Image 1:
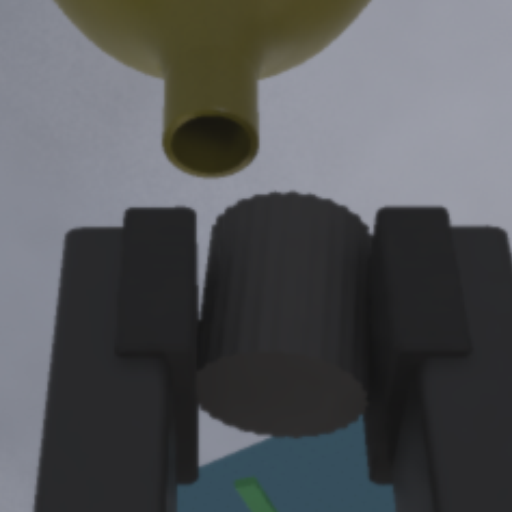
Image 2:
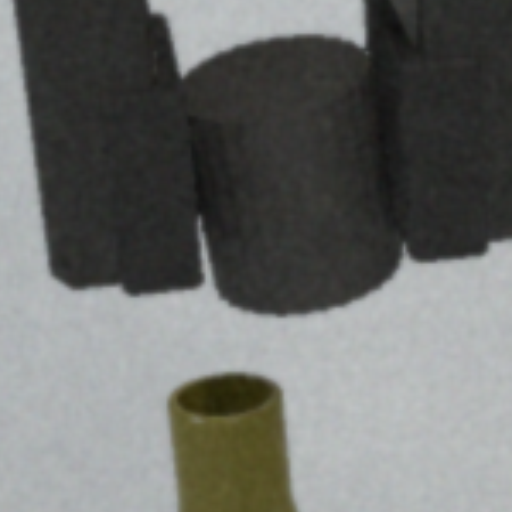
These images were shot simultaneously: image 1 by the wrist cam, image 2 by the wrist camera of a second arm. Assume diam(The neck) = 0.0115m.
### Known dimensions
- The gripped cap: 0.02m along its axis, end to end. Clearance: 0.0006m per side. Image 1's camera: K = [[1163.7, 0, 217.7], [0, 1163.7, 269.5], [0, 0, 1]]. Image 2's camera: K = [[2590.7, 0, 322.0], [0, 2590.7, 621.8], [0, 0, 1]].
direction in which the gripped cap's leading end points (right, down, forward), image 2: [0.17, 0.80, 0.58]
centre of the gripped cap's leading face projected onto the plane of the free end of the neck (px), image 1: (287, 160)
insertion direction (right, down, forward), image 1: [0.00, -0.76, 0.65]
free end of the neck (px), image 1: (210, 145)
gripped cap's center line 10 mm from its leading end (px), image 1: (285, 317)

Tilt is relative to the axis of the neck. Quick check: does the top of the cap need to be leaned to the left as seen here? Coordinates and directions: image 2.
No.

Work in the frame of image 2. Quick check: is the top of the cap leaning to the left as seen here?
Yes.
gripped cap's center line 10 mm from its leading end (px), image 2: (290, 173)
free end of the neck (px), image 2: (224, 395)
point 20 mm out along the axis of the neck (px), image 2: (204, 202)
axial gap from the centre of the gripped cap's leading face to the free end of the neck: 13.3 mm

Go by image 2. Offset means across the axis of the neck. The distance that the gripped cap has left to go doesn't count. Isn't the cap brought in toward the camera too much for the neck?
Yes

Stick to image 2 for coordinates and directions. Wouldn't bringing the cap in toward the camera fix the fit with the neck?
No
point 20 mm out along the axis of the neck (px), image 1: (210, 274)
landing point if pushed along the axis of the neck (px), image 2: (319, 395)
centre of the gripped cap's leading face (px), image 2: (308, 267)
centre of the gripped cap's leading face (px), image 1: (291, 242)

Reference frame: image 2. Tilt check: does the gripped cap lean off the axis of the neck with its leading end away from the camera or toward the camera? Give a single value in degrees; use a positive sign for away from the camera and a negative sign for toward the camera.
6
